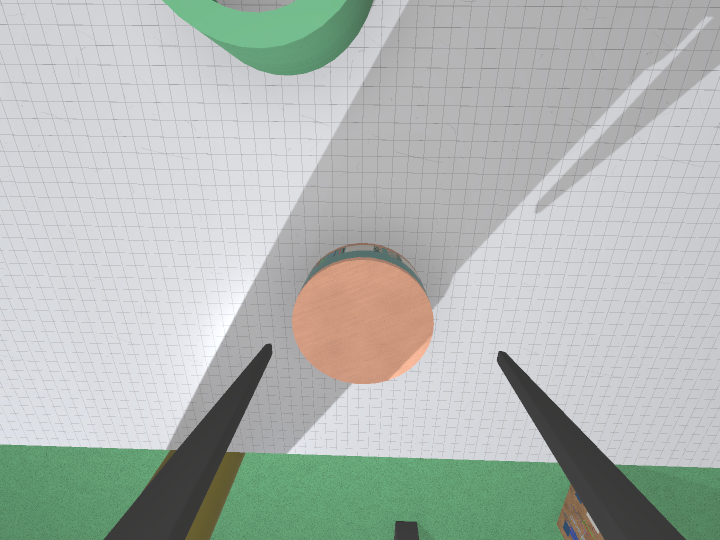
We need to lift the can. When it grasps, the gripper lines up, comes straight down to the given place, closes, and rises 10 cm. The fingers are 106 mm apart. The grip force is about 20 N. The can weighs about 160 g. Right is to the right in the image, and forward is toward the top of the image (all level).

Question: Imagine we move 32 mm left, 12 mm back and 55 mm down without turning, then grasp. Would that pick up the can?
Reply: No.

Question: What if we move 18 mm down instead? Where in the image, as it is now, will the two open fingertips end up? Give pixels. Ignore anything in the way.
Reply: (281, 328) and (484, 335)

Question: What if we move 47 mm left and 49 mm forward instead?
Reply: (151, 248) and (402, 255)

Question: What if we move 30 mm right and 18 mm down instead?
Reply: (338, 328) and (542, 335)
